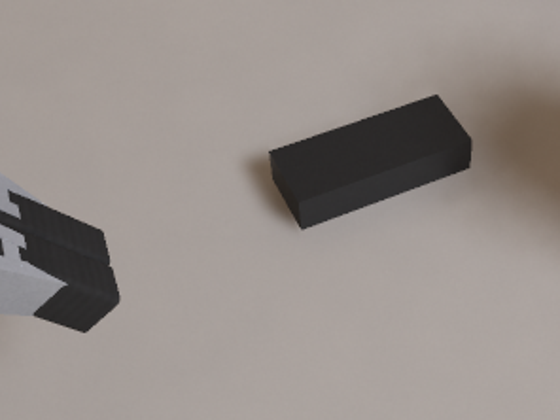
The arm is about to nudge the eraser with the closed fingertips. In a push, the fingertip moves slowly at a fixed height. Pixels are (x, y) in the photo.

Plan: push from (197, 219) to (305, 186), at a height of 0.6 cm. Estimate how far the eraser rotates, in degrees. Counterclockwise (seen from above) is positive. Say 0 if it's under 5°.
0
